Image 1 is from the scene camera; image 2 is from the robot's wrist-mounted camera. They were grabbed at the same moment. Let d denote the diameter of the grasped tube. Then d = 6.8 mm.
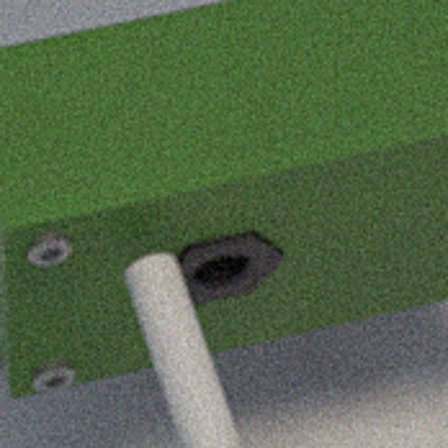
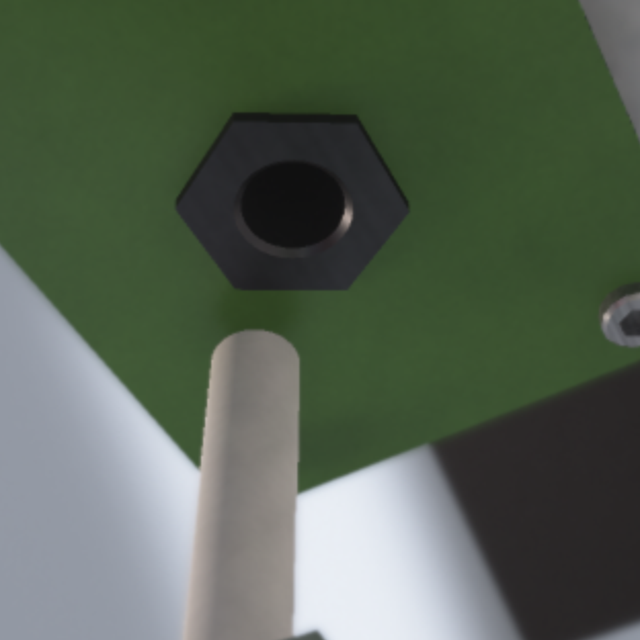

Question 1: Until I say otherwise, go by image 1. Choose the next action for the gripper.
Tilt the grasped tube's back end 3 degrees left, pivoting on its tip. Shift the grasped tube 8.6 mm right and 10.2 mm away from the camera. Then guide it straight in.
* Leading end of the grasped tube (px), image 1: (150, 269)
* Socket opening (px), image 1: (222, 272)
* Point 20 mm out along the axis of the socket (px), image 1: (261, 407)
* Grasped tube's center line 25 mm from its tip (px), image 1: (209, 439)
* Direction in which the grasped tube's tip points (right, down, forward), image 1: [-0.34, -0.76, 0.56]
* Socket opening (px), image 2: (293, 210)
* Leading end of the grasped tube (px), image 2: (255, 364)
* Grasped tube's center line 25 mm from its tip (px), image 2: (239, 619)
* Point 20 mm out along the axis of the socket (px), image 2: (299, 399)
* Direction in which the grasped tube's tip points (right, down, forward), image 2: [-0.03, -0.61, 0.79]
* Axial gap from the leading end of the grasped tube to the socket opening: 2.1 mm
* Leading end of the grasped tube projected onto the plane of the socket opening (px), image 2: (255, 346)
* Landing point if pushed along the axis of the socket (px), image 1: (146, 255)
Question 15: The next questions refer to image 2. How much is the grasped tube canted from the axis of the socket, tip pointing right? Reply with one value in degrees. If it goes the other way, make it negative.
2
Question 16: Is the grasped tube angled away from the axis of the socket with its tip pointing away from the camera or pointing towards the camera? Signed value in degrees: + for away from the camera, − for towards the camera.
2
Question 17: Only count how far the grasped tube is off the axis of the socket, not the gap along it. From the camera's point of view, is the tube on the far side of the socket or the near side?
The far side
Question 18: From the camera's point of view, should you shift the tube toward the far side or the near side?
The near side
